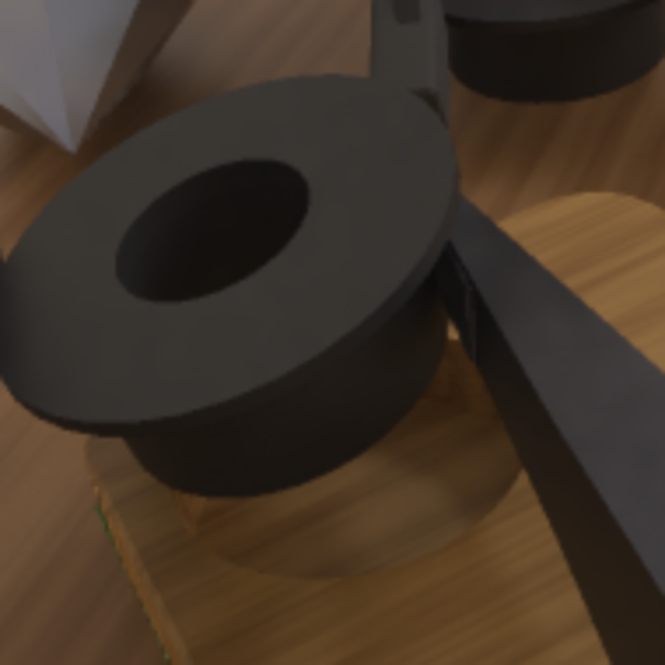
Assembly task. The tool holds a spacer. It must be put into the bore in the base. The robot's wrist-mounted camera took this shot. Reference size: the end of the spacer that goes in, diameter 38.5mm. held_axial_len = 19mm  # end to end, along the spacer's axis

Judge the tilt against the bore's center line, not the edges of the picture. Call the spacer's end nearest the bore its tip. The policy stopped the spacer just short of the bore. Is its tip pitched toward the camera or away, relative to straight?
Its tip is pitched away from the camera.

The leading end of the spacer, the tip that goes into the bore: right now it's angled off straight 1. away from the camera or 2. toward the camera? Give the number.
1

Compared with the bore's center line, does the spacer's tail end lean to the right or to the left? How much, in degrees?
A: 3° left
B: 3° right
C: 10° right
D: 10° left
D

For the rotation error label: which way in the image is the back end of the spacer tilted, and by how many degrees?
Left, 10°

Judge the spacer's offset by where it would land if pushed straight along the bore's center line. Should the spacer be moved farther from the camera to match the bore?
No

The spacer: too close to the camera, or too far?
Too far

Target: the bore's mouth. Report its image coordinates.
(346, 439)

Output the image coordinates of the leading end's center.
(280, 356)

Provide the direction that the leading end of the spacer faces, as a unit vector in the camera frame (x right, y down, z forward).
[0.39, 0.77, 0.51]

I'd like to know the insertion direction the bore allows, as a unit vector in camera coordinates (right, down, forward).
[0.24, 0.87, 0.44]

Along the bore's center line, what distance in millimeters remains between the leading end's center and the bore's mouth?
7.3 mm

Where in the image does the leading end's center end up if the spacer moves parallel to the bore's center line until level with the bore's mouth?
(295, 408)
